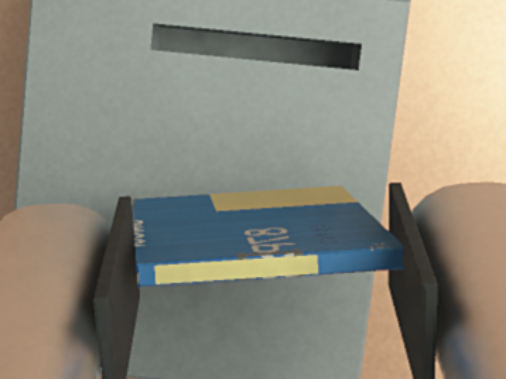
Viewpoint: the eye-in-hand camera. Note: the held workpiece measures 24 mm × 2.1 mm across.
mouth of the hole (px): (255, 46)
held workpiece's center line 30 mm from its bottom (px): (268, 261)
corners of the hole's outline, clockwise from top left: (152, 23), (362, 43), (358, 70), (150, 49)
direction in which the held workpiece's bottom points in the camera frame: [-0.02, -0.25, 0.97]

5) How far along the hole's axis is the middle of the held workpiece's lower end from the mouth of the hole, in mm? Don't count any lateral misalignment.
Can't tell exactly from nearly end-on: probably 0 to 11 mm. A look from the side would help.
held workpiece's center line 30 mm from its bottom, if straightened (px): (232, 236)
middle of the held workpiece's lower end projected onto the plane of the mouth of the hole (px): (238, 193)

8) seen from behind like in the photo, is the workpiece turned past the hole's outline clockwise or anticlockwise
anticlockwise

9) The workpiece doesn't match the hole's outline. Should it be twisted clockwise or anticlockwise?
clockwise

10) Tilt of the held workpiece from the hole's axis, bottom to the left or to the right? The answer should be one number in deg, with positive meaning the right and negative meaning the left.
-6

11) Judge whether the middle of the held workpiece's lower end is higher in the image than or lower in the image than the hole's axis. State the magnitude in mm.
lower, 17.6 mm

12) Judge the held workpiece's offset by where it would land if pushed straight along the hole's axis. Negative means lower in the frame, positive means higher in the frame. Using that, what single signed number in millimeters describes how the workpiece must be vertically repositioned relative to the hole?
+17.6 mm

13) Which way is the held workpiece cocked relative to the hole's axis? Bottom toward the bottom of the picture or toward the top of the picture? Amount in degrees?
up, 4 degrees

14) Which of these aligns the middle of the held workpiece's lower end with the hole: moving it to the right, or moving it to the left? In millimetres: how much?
right, 1.8 mm

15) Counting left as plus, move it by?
-1.8 mm
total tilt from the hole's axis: 8 degrees
